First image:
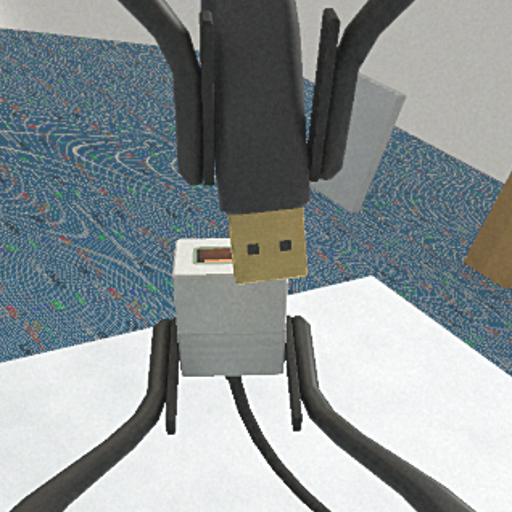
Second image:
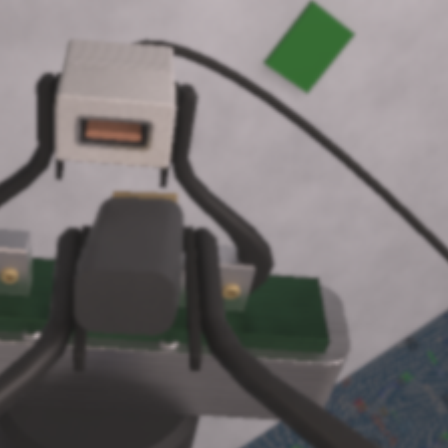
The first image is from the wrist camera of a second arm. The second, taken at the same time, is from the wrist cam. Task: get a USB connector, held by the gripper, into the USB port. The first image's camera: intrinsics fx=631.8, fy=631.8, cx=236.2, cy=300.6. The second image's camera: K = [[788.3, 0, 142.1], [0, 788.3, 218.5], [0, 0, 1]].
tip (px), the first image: (270,277)
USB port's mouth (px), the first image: (229,255)
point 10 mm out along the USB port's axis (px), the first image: (228,206)
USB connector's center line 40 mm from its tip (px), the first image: (248,18)
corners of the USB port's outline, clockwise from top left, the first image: (196,248), (262,247), (263,261), (196,263)
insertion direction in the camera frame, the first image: [0.01, 0.81, 0.58]
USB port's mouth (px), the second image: (113,133)
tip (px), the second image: (145,203)
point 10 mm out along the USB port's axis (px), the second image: (111,163)
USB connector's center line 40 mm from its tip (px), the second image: (126,291)
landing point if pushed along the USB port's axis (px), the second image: (145,193)
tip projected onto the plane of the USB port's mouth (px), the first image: (270,292)

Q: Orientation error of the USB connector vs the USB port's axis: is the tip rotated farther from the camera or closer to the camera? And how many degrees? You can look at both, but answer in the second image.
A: farther, 17°

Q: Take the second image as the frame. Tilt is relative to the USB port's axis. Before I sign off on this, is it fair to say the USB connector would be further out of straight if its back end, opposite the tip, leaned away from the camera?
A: No

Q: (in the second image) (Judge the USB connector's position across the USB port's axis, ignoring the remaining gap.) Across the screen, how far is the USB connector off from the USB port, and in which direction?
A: 6.3 mm to the right

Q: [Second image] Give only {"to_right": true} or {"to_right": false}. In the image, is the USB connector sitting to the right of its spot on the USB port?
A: {"to_right": true}

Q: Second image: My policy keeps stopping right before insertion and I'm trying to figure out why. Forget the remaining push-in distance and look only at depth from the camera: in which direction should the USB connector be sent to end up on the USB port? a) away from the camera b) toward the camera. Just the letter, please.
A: b

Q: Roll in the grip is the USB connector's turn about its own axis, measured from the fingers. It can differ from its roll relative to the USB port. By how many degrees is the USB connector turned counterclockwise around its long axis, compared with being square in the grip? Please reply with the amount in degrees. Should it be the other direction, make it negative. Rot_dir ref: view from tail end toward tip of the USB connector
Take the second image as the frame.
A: -1

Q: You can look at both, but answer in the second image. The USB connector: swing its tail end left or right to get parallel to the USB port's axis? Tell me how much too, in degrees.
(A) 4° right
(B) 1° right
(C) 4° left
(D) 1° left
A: A

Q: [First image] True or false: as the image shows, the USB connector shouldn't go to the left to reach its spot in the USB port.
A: False

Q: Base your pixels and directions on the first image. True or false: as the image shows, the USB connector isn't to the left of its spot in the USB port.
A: True
